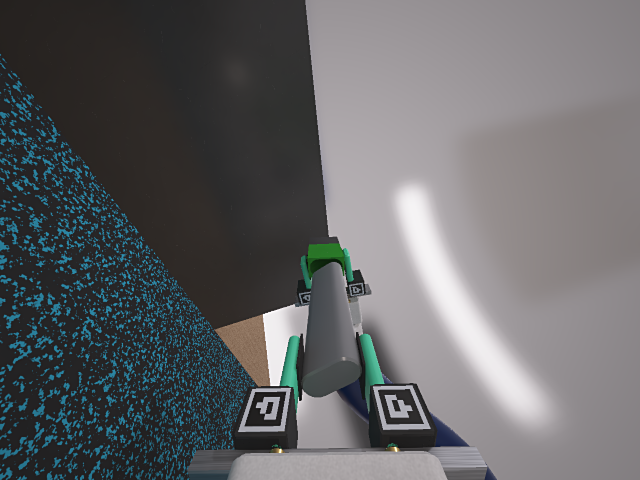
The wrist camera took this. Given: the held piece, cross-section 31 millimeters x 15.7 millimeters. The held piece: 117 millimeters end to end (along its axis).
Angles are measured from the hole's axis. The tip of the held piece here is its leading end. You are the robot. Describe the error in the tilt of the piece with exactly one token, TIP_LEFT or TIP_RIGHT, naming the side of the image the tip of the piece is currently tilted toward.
TIP_RIGHT
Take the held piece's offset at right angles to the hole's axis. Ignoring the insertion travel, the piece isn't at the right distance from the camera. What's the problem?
It's too far from the camera.
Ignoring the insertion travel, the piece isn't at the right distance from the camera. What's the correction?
Bring it closer to the camera.
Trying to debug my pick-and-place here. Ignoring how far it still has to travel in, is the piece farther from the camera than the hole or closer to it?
Farther
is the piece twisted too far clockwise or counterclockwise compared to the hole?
counterclockwise
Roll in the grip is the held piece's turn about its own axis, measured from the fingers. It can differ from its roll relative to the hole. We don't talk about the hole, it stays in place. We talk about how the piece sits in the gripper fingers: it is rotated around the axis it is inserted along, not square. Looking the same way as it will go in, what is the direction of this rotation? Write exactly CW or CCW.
CCW
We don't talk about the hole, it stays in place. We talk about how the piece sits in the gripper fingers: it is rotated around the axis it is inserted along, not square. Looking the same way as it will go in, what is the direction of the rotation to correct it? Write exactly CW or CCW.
CW
